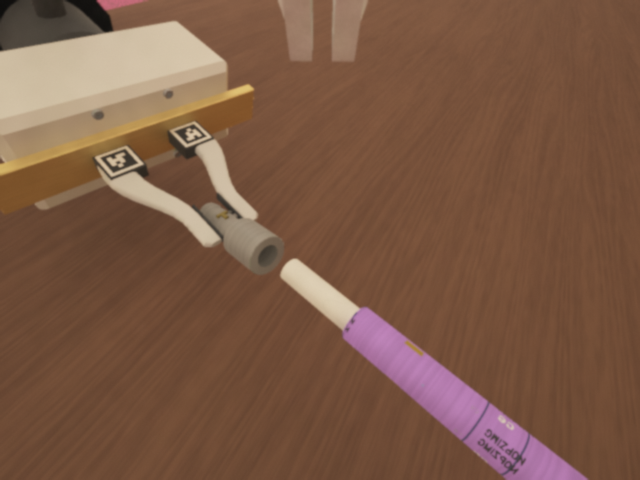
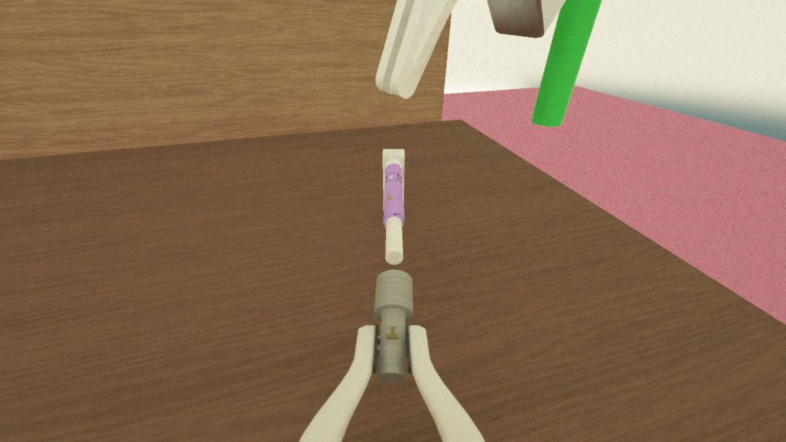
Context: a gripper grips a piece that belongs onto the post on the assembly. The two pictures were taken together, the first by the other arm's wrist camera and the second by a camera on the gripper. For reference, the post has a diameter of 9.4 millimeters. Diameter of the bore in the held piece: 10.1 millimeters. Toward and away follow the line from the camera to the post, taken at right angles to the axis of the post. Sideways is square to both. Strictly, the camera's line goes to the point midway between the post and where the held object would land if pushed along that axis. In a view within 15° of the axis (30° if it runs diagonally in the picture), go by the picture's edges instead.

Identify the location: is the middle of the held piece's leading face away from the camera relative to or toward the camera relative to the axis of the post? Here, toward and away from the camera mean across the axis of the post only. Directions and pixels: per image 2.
away
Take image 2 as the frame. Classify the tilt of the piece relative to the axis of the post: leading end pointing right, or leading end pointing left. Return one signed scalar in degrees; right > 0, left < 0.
2
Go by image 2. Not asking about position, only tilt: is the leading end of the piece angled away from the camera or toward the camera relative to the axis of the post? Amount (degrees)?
toward, 9°
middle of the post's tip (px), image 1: (289, 269)
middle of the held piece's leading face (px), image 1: (267, 256)
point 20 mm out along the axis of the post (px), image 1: (256, 241)
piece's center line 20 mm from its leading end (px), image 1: (240, 235)
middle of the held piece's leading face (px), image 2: (394, 280)
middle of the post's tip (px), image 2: (394, 258)
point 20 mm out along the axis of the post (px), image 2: (394, 286)
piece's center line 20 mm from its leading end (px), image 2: (393, 316)
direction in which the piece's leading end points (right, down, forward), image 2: [0.03, -0.69, 0.72]
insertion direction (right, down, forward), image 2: [0.00, -0.58, 0.82]
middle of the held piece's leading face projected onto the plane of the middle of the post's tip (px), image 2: (394, 262)
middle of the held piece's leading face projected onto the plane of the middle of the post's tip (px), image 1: (289, 274)
